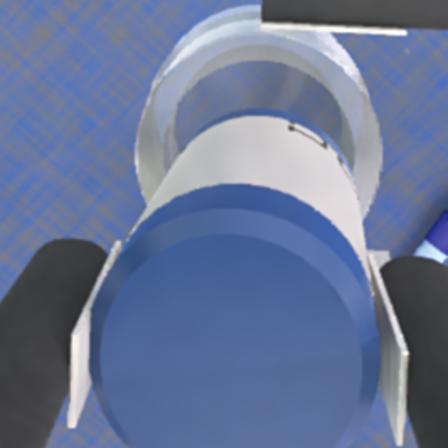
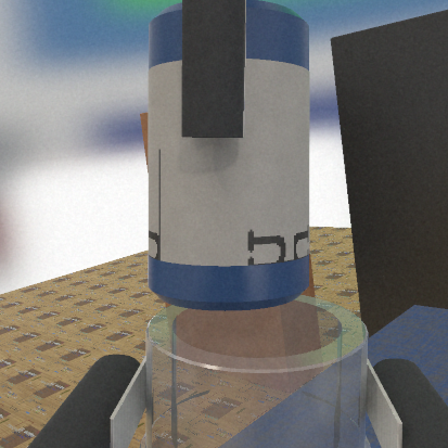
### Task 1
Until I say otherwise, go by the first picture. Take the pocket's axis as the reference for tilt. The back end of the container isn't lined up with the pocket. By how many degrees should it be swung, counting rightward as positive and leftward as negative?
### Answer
+4°

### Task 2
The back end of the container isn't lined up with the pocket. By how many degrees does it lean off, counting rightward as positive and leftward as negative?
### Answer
-4°

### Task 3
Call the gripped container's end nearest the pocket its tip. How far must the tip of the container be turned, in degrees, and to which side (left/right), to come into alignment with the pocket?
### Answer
4 degrees, left

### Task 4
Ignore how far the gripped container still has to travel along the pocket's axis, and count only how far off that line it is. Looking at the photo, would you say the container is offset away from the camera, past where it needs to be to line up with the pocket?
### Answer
Yes

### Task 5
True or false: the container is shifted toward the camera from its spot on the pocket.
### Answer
False

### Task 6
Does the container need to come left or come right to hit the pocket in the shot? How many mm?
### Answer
Left, 1 mm

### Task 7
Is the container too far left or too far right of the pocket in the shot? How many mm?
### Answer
Right, 1 mm
